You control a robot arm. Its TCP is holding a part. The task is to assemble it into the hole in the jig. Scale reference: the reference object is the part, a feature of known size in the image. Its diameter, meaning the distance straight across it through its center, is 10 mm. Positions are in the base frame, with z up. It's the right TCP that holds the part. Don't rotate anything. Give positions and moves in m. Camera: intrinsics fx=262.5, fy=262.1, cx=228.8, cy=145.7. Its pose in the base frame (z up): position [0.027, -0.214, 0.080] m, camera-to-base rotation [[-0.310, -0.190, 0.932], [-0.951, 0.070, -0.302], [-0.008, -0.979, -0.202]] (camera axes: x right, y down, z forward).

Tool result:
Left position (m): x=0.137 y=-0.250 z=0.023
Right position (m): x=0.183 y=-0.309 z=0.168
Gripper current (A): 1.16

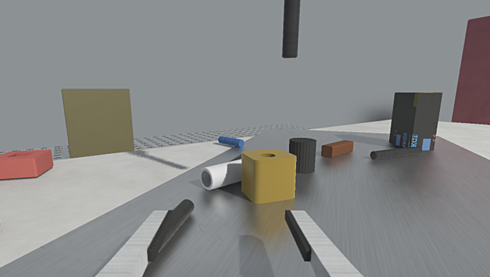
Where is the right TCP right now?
x=0.183 y=-0.309 z=0.168
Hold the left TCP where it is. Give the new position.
x=0.137 y=-0.250 z=0.023
